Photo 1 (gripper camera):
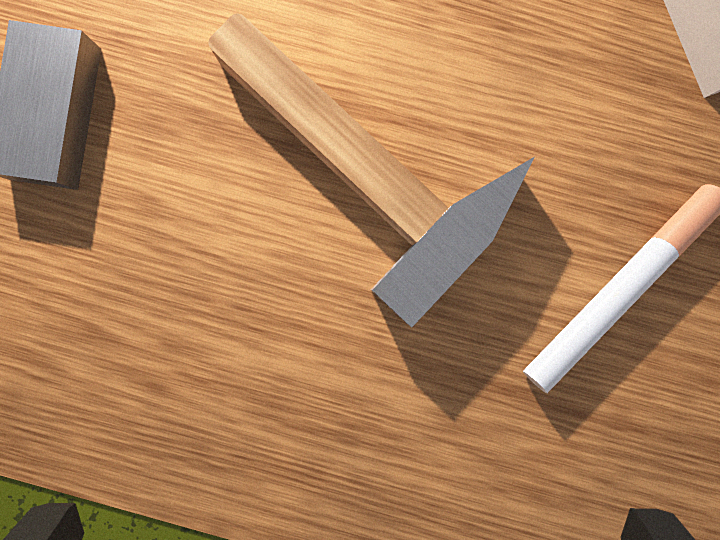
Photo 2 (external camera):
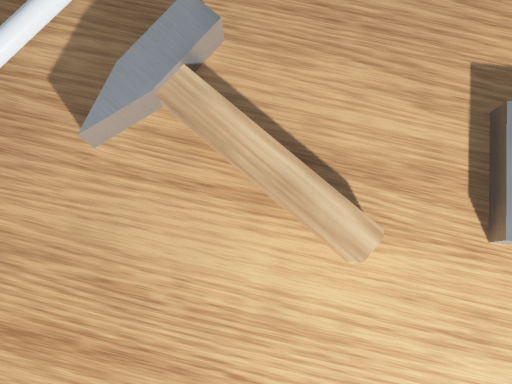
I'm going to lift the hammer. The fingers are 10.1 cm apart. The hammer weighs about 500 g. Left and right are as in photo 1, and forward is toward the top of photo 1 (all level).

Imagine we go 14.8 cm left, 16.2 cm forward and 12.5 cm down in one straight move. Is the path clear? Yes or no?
Yes
